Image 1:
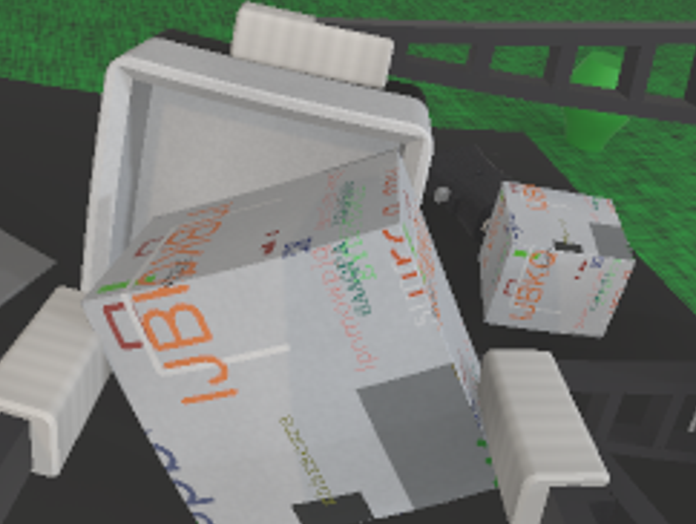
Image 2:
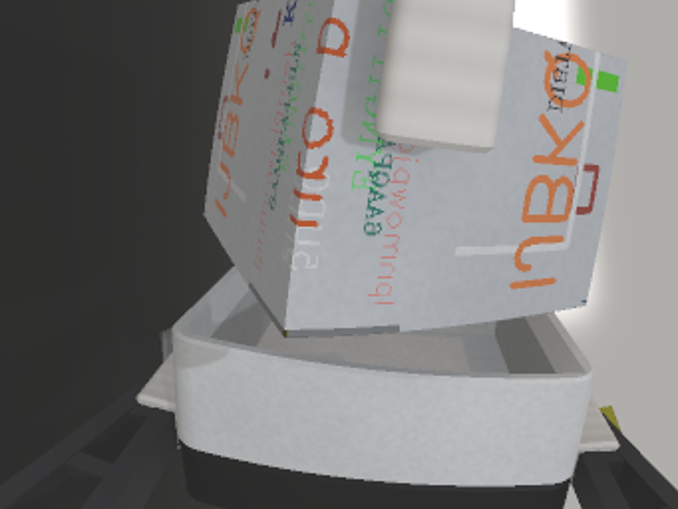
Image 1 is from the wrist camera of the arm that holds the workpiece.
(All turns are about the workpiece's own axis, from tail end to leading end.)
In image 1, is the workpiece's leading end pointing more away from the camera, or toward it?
away
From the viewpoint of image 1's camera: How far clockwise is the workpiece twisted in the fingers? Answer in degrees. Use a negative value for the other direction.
-27
